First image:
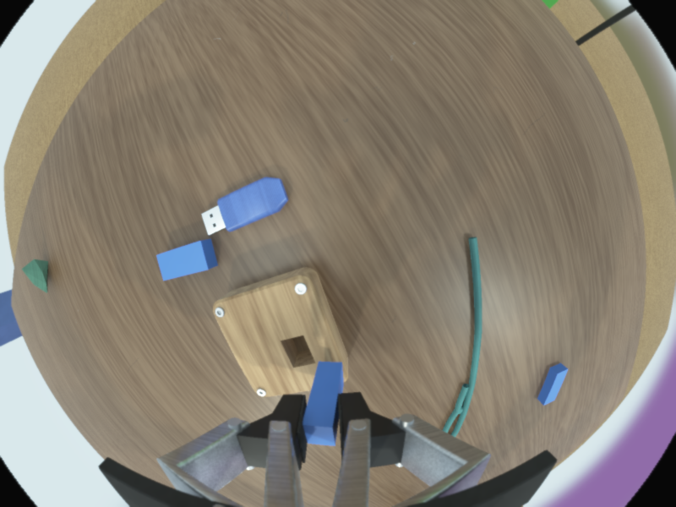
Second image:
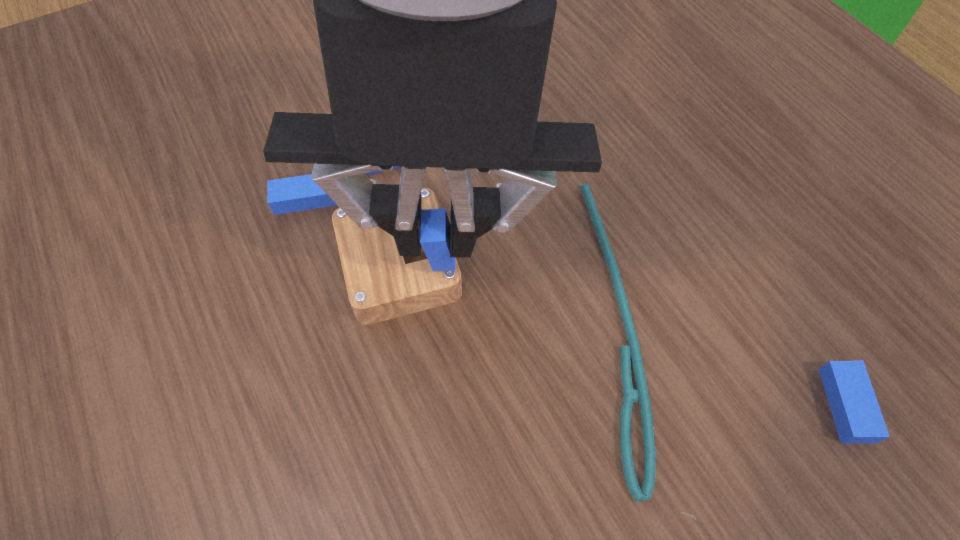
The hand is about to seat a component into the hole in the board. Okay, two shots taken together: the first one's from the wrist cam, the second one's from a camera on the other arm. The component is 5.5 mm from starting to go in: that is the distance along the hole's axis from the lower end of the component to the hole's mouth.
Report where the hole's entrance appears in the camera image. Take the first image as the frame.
[298, 352]
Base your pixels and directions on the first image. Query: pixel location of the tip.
[331, 373]
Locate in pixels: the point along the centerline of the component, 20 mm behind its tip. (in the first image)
[325, 406]
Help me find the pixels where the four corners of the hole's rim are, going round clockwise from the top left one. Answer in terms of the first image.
[280, 340], [303, 335], [315, 363], [293, 367]
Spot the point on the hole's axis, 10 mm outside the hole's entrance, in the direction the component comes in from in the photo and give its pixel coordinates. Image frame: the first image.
[294, 363]
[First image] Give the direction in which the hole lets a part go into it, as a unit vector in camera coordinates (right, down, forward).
[0.05, -0.15, 0.99]
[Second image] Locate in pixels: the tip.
[444, 256]
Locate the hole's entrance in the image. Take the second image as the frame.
[413, 247]
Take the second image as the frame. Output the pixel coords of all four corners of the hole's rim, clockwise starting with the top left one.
[397, 237], [421, 231], [429, 258], [405, 264]
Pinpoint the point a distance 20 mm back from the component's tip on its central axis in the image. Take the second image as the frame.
[438, 239]
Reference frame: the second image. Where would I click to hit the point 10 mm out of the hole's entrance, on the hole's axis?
[411, 236]
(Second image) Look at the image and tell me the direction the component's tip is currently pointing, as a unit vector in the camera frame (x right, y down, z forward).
[0.09, 0.36, 0.93]
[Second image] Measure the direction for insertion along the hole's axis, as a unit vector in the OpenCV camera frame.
[0.00, 0.50, 0.86]
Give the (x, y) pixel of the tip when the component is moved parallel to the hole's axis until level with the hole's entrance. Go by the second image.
[445, 262]
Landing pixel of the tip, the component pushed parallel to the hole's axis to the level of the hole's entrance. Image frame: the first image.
[332, 366]
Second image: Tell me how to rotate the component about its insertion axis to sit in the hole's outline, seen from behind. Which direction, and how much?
Counterclockwise, 16 degrees
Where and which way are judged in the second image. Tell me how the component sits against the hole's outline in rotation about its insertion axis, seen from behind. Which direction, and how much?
Clockwise, 16 degrees
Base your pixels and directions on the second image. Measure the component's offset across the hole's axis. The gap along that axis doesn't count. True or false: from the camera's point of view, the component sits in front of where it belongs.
True
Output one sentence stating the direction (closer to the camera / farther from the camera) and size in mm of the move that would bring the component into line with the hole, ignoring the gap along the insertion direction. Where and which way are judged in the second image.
Move it 10.7 mm farther from the camera.
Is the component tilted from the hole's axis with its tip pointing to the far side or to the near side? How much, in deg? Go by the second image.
8° to the far side
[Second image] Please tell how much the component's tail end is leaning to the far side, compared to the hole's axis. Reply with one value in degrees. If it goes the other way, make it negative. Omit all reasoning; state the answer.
-8
